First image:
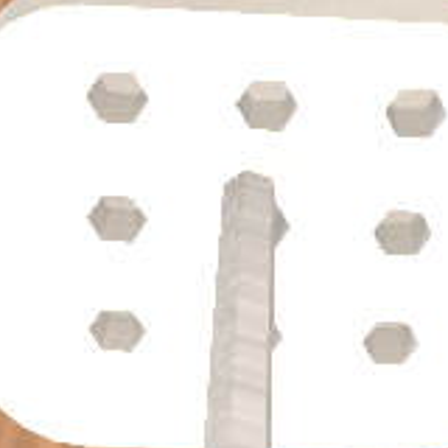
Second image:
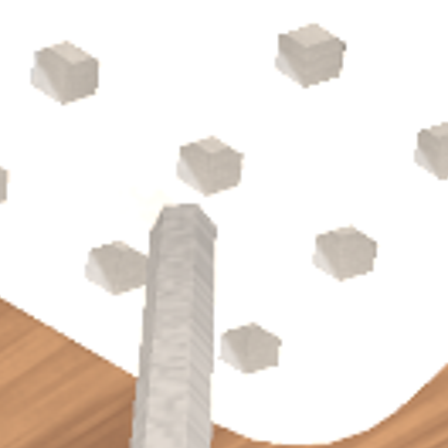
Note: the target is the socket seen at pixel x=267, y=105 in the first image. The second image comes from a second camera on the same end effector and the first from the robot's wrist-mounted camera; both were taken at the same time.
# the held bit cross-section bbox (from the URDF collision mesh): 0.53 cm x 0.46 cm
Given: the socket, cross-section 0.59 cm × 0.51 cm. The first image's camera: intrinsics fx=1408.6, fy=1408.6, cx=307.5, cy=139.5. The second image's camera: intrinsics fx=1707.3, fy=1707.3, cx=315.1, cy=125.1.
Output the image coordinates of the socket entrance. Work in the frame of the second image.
(116, 268)
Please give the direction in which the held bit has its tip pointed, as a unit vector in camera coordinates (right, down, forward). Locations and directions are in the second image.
[-0.04, -0.47, 0.88]
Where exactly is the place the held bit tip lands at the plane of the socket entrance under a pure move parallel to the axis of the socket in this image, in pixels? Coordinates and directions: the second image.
(185, 213)
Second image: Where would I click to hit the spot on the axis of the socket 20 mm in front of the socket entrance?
(85, 437)
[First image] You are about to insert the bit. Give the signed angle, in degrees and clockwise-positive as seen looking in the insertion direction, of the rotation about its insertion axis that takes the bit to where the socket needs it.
-18°
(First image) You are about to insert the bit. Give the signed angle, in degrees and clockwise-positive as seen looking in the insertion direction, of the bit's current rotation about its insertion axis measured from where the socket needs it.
+18°
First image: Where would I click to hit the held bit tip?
(249, 190)
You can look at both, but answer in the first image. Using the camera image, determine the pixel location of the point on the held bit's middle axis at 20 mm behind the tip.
(243, 332)
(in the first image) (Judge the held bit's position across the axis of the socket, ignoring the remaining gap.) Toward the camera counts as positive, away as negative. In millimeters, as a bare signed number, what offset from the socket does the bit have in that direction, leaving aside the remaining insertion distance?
-7.9
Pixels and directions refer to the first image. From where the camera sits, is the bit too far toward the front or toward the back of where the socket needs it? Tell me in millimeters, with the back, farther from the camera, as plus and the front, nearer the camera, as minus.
+7.9 mm
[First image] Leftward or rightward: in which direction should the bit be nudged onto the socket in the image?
Rightward
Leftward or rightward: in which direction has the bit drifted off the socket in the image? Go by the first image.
Leftward
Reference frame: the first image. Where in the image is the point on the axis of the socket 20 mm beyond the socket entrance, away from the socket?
(263, 218)
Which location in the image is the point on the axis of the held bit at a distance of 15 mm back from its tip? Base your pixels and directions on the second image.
(177, 337)
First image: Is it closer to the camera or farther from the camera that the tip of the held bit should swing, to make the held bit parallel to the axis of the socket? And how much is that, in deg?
5° farther
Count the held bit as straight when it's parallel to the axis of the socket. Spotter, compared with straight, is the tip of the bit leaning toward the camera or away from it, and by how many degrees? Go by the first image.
Toward the camera, 5°
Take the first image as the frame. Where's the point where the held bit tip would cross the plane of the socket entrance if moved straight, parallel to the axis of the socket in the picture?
(250, 181)
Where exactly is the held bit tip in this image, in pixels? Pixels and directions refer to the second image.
(183, 226)
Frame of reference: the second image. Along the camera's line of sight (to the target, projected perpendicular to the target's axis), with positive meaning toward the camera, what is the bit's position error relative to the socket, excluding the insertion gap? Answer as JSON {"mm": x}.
{"mm": 6.5}
